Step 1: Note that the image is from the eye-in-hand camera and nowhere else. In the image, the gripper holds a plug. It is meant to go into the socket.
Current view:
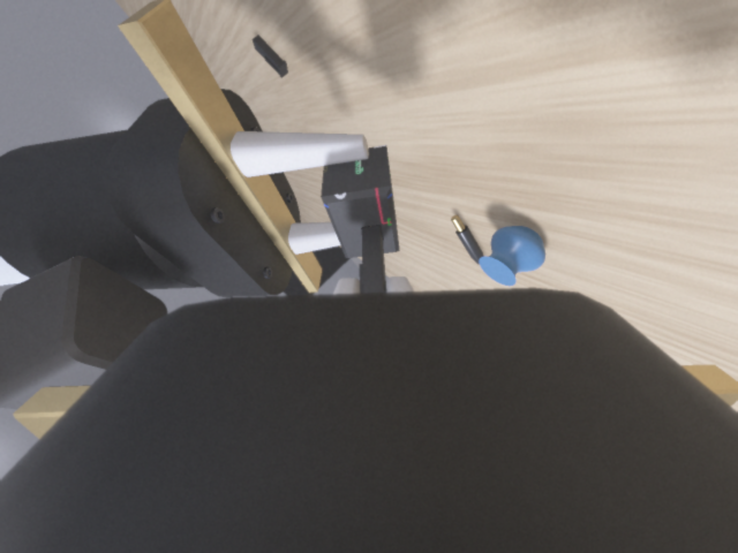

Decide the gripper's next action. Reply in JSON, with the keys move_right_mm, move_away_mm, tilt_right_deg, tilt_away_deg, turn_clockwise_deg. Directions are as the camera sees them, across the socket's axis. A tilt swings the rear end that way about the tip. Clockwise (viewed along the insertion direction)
{"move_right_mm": 0.1, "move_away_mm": 0.3, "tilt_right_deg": 0, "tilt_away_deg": 0, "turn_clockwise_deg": 0}
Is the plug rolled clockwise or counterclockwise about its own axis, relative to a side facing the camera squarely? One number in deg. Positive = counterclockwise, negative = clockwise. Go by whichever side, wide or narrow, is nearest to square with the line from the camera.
7
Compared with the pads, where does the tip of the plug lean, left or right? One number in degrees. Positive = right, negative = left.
0
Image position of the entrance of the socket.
x=372, y=234
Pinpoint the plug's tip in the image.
x=372, y=234
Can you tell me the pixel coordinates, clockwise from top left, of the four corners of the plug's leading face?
x=361, y=227, x=380, y=224, x=383, y=240, x=365, y=242
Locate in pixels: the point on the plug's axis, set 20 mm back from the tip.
x=374, y=282
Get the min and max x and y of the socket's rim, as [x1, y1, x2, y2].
[360, 224, 384, 243]
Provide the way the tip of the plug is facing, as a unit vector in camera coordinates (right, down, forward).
[-0.03, -0.84, 0.54]
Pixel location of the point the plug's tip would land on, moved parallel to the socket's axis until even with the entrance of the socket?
x=372, y=233
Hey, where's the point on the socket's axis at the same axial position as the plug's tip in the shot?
x=372, y=234
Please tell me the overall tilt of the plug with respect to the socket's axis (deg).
0 degrees
